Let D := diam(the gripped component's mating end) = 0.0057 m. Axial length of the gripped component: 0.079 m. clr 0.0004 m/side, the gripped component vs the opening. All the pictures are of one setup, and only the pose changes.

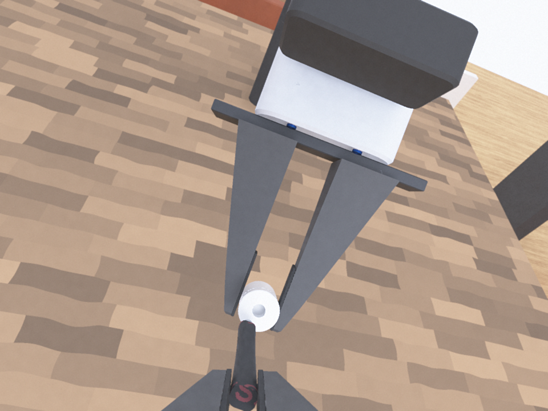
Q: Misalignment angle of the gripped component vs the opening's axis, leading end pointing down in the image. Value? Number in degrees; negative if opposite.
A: 0
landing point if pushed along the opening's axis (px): [247, 325]

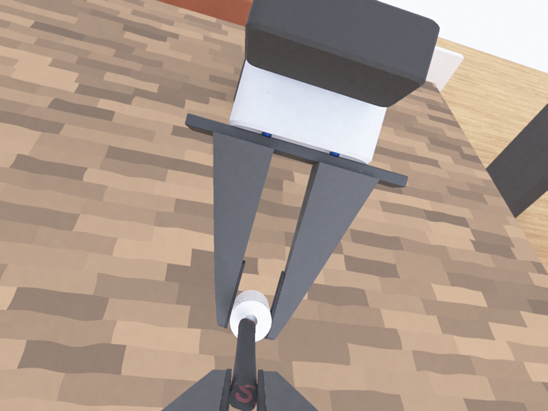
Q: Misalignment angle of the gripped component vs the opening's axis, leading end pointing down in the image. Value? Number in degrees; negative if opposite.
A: -1
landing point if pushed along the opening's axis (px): [247, 322]

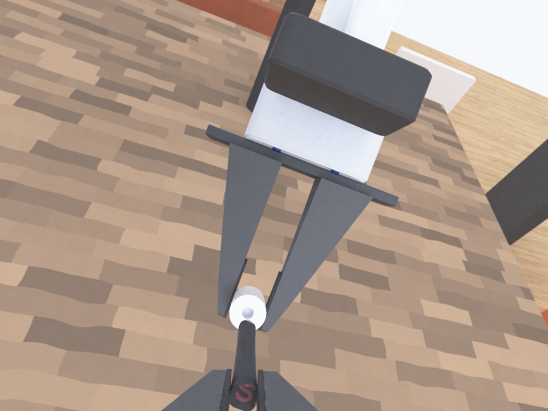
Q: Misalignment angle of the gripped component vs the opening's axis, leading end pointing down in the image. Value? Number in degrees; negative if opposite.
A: 0
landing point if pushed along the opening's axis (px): [247, 313]

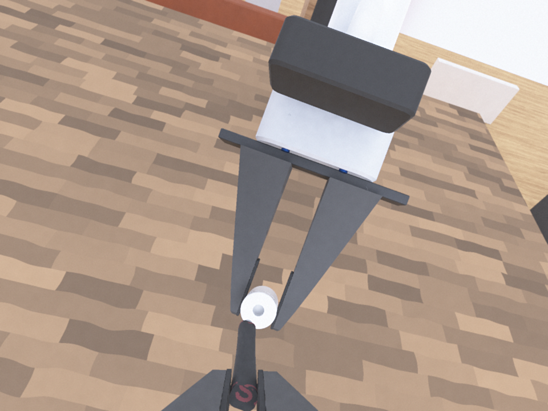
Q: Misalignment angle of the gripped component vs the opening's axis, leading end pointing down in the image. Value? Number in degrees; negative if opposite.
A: -2
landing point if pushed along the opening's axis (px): [252, 313]

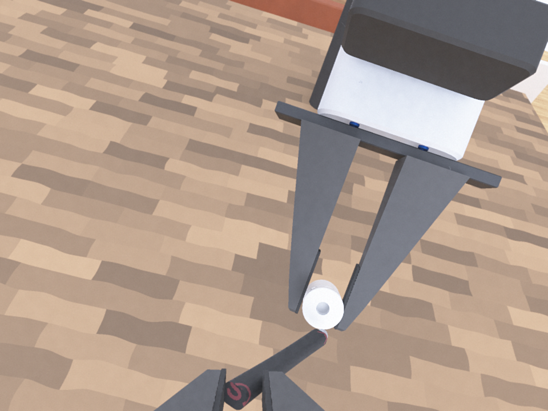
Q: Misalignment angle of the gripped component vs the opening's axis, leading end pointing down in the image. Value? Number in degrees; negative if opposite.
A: 2
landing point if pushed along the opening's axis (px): [321, 330]

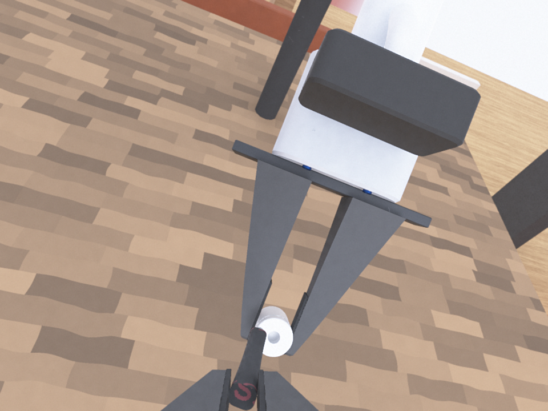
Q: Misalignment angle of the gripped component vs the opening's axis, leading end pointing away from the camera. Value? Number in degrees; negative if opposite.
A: 3
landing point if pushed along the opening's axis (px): [258, 324]

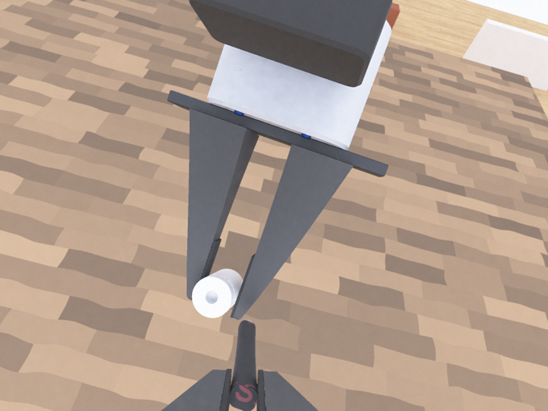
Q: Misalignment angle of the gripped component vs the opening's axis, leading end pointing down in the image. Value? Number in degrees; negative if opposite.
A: 1
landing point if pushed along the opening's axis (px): [247, 324]

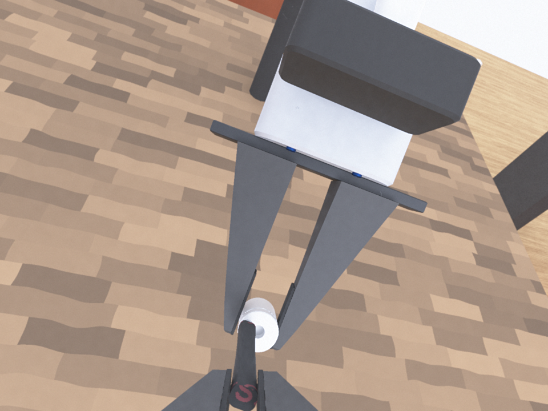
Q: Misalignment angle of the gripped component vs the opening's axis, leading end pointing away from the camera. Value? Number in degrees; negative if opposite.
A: 2
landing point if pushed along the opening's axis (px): [247, 323]
